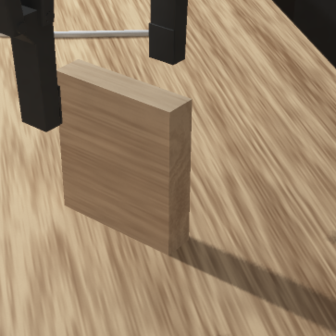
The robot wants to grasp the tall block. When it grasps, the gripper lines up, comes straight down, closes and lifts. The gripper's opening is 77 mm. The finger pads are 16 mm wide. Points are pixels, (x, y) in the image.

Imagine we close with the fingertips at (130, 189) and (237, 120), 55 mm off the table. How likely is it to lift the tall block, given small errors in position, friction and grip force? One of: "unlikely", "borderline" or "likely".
borderline
